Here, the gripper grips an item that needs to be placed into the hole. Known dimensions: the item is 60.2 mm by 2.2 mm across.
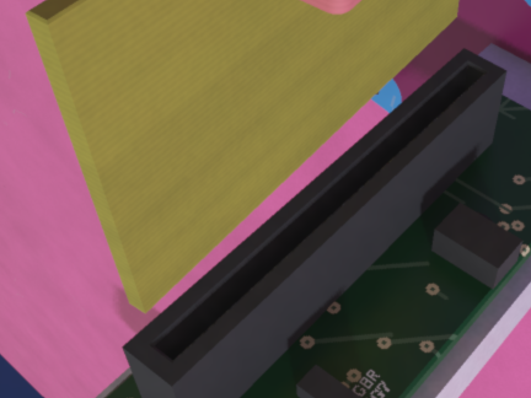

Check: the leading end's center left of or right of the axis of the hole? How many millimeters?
3 mm left
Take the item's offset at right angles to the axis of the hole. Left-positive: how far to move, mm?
-3 mm
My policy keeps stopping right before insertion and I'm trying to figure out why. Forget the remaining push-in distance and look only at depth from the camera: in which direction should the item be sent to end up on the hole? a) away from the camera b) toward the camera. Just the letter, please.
b
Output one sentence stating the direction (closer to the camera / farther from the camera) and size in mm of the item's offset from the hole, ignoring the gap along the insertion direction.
The item is 1 mm farther from the camera.
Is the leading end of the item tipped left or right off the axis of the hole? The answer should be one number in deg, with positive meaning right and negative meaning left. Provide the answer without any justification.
0.8
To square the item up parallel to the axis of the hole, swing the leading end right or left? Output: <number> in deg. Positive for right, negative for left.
-0.8
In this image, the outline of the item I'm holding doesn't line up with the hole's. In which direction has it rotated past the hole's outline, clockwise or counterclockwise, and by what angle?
Counterclockwise, 3.7°.
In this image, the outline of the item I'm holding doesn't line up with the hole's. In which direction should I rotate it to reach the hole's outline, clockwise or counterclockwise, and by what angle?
Clockwise, 3.7°.
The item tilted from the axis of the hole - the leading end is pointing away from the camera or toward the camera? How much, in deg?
1.4° toward
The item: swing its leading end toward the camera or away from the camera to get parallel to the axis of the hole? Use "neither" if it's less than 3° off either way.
neither
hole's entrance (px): (342, 188)
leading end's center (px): (319, 138)
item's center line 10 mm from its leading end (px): (316, 72)
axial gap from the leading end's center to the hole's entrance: 8 mm
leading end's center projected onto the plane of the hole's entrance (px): (320, 183)
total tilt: 1.6°
